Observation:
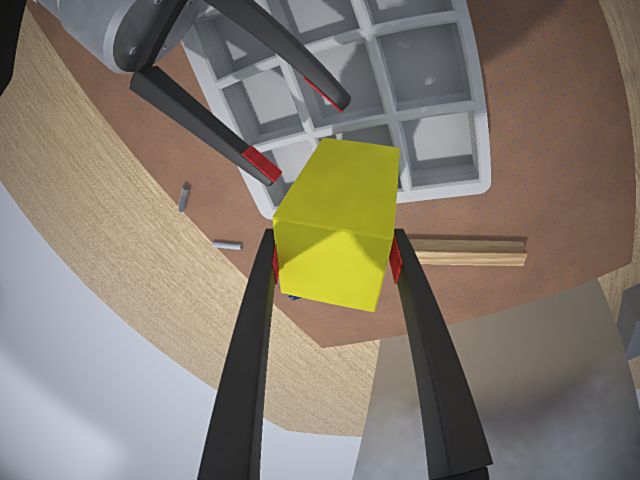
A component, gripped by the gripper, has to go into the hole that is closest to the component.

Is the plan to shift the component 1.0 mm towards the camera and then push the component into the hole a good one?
Not yet. That move goes the wrong way. Twist the component 20° counterclockwise, as seen from its tail end. Shift the component 1.0 mm away from the camera. Then push it straight in.
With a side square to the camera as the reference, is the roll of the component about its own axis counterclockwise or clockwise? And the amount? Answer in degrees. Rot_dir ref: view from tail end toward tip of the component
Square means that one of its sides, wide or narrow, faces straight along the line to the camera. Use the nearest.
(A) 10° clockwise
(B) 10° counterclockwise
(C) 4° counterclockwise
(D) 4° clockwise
B
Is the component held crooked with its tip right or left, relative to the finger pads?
Right
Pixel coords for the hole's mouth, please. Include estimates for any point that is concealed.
(360, 164)
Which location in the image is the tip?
(358, 175)
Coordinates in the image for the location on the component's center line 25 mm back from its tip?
(352, 194)
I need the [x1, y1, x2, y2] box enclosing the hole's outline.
[317, 124, 402, 198]
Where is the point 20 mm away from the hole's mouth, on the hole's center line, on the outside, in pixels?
(356, 177)
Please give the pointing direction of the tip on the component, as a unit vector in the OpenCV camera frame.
[0.26, -0.62, 0.74]
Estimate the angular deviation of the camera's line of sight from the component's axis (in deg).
29
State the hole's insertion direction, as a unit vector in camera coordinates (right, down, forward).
[0.26, -0.62, 0.74]
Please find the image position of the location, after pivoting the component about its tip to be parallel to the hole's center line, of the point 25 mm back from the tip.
(352, 194)
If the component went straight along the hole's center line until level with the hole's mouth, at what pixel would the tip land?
(361, 163)
